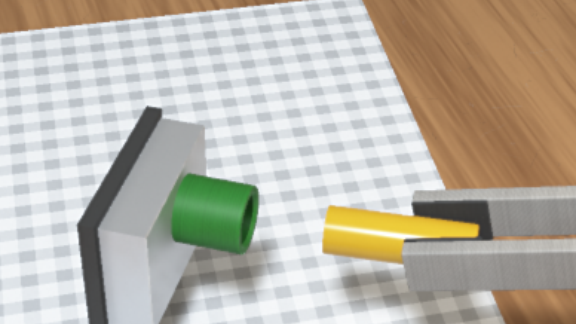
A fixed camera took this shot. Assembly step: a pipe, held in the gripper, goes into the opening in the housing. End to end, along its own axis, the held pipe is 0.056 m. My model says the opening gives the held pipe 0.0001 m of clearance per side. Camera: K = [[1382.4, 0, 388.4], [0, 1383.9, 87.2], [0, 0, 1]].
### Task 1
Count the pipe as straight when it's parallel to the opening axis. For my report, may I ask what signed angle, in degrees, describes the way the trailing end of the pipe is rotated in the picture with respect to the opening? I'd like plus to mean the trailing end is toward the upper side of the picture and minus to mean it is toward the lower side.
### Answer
+3°
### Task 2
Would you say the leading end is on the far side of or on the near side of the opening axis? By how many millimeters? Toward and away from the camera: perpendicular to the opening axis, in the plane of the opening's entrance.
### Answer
Can't tell exactly from this view: somewhere between 7 mm to the near side and 4 mm to the far side. I'd look again from closer, or from another side.
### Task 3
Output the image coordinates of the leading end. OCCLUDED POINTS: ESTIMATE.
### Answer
(326, 229)
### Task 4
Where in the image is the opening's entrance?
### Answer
(249, 220)
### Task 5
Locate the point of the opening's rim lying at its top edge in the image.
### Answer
(254, 195)
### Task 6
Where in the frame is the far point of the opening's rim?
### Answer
(254, 221)
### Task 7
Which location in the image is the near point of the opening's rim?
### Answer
(243, 219)
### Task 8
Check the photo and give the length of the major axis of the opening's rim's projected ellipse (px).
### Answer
49 px
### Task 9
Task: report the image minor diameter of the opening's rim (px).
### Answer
11 px
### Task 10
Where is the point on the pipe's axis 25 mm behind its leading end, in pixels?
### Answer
(392, 238)
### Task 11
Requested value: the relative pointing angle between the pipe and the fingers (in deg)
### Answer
12 deg
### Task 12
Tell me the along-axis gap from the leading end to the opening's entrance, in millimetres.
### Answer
31 mm
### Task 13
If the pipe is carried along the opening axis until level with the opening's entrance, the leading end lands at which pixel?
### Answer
(248, 214)
